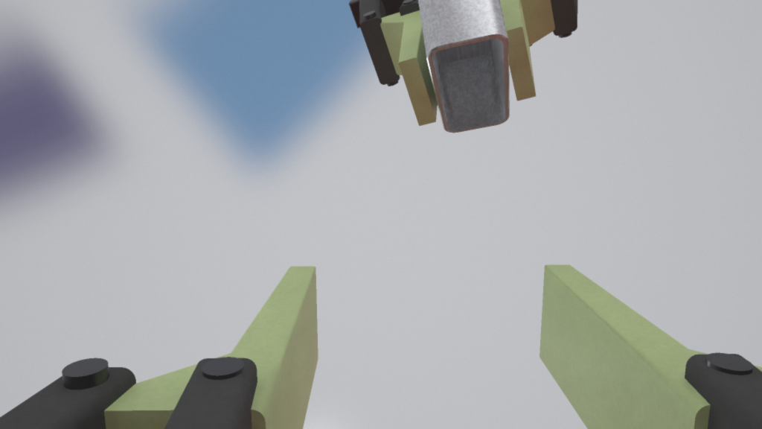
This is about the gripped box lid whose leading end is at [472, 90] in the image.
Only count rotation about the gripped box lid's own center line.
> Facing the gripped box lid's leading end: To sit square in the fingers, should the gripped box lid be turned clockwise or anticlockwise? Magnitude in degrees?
6.9° anticlockwise
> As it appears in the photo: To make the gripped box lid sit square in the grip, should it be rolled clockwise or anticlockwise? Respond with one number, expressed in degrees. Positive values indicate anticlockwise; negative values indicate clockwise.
6.9
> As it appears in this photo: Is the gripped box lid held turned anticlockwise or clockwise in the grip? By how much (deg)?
6.9° clockwise
